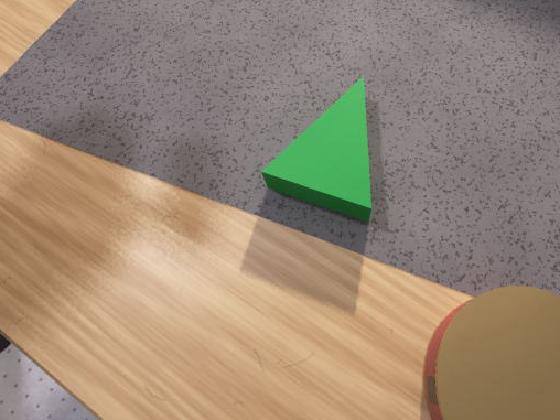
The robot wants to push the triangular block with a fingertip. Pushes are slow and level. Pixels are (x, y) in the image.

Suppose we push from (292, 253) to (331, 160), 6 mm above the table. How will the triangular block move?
It slides along with almost no turn.
